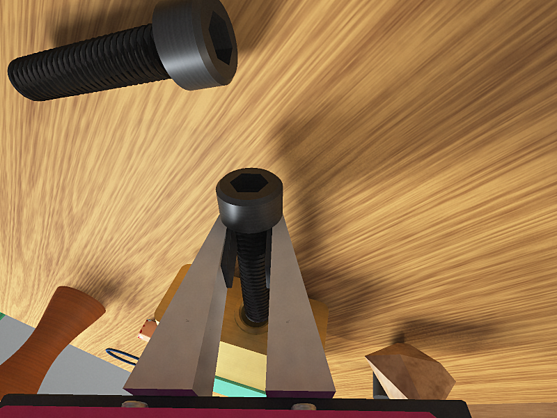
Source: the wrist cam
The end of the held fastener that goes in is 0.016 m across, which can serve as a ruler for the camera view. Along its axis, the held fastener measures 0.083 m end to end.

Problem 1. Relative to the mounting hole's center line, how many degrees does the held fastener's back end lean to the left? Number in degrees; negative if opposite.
9
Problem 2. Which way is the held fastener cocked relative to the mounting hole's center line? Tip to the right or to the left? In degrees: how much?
Right, 9 degrees
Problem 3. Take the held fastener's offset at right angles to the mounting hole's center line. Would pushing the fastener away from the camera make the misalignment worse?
No
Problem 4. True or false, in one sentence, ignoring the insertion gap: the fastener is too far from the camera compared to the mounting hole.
False, it is not too far from the camera.
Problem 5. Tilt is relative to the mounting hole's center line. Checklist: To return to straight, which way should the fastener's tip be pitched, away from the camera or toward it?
The tip should be pitched 5° away from the camera.
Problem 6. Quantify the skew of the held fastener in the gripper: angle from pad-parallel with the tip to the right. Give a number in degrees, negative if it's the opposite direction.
0
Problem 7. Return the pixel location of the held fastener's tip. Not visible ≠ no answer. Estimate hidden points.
(258, 309)
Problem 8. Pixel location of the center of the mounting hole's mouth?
(255, 311)
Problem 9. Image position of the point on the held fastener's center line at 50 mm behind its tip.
(254, 246)
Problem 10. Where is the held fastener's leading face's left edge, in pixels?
(246, 308)
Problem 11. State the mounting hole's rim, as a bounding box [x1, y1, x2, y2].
[241, 298, 270, 326]
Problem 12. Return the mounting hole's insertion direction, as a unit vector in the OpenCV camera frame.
[-0.14, 0.71, 0.69]
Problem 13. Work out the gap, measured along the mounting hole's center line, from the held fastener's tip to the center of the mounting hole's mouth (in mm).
11 mm
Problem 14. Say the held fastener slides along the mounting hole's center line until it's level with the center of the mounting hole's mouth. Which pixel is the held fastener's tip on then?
(257, 319)
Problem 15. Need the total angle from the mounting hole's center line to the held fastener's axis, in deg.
10 degrees
